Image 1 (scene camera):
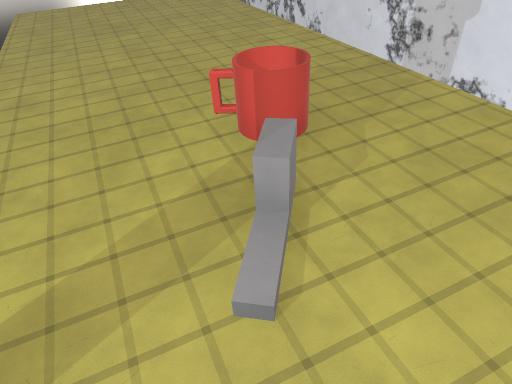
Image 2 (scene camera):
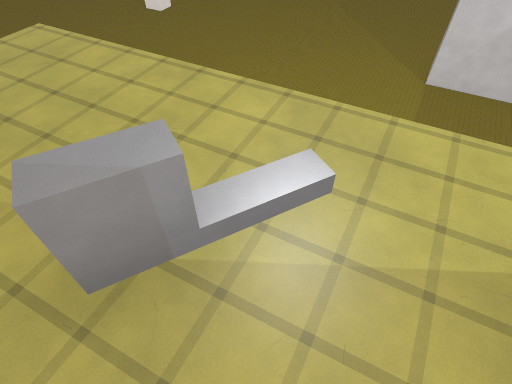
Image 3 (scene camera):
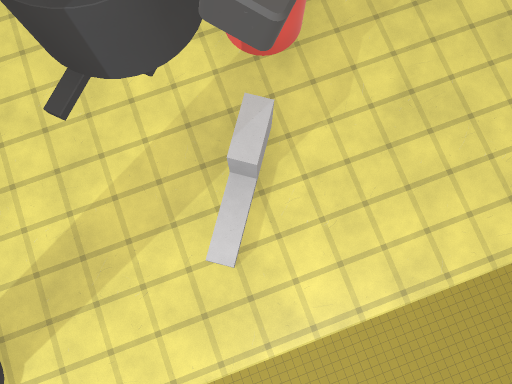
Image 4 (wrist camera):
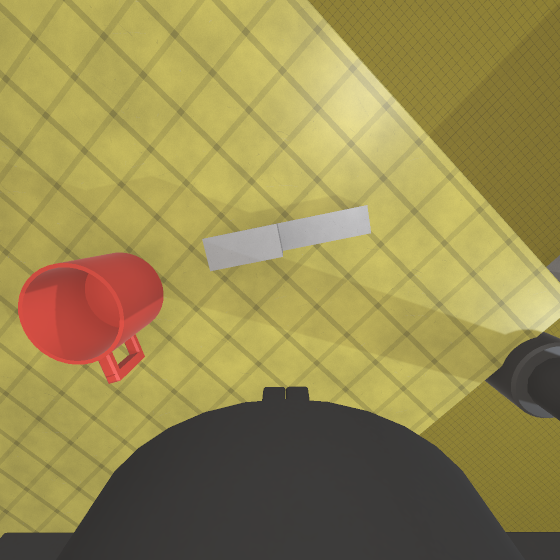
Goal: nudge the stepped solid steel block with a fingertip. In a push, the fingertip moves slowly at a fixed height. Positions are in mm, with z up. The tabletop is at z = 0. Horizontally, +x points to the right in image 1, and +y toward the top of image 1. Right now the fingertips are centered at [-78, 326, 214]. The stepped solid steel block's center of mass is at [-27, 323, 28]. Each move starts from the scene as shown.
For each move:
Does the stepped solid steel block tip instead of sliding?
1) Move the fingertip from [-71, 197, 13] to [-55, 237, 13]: No.
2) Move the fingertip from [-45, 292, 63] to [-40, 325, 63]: No.
